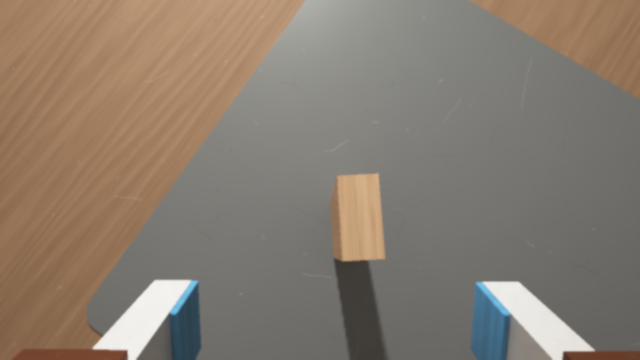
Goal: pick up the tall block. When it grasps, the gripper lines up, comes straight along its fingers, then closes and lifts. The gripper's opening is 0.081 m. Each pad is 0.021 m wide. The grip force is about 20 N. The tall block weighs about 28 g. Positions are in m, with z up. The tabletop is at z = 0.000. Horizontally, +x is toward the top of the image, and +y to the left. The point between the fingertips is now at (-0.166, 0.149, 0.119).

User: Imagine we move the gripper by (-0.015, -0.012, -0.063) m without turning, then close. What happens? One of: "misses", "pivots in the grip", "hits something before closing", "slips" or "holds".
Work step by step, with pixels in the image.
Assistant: Open fingertips: (264, 329) and (449, 329)
Their height above the table: 0.056 m
Way in: clear.
Between the pads: nothing. They close 0.022 m to the side of it.
Answer: misses
